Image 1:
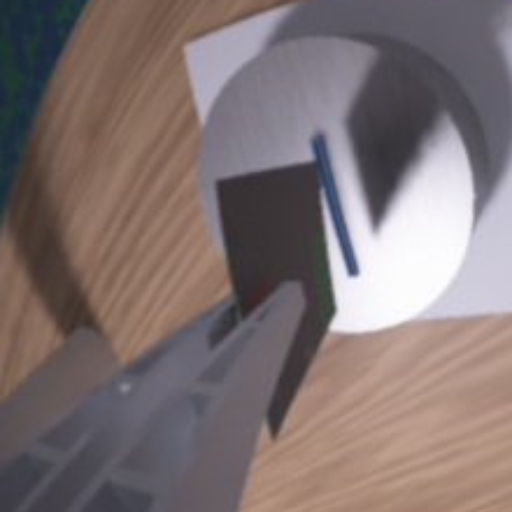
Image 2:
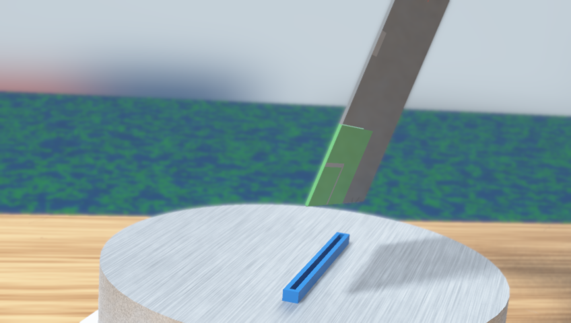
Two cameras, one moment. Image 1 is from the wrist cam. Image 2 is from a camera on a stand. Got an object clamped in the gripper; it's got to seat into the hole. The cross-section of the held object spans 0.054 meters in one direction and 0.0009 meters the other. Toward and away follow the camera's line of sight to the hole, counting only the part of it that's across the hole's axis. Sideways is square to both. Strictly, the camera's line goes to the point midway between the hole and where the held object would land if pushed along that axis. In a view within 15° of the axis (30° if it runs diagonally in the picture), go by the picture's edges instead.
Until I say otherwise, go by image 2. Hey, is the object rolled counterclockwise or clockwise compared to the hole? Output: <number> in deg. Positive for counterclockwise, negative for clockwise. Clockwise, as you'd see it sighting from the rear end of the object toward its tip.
-6

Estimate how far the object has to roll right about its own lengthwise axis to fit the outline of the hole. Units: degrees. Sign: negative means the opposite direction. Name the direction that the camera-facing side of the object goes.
6

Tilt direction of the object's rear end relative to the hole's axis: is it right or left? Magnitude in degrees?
18° right

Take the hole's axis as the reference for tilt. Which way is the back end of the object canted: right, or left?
It's canted right.

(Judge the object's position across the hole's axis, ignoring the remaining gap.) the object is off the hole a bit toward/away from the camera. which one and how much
toward, 4.5 mm

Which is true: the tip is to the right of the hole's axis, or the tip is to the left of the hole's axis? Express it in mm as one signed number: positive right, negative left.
3.5

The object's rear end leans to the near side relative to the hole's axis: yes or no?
no

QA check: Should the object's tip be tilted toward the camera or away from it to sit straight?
The tip should be tilted 6° away from the camera.
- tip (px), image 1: (325, 237)
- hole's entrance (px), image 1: (333, 210)
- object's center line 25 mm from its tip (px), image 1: (309, 252)
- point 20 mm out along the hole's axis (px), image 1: (310, 231)
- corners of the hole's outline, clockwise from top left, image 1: (313, 143), (317, 143), (353, 273), (349, 273)
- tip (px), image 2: (336, 203)
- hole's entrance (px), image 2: (319, 258)
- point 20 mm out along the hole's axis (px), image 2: (325, 193)
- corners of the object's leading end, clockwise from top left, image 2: (306, 205), (359, 200), (362, 202), (309, 207)
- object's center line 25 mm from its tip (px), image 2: (371, 122)
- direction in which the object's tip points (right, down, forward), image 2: [-0.38, 0.92, 0.12]
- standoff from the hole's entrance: 18.6 mm
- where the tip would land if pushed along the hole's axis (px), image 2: (331, 265)
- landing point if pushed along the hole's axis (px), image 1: (345, 218)

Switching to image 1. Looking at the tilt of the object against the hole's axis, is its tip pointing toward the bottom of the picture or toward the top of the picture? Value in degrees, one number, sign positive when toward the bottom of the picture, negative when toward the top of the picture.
1

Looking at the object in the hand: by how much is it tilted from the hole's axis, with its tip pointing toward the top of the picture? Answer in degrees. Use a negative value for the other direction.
-1
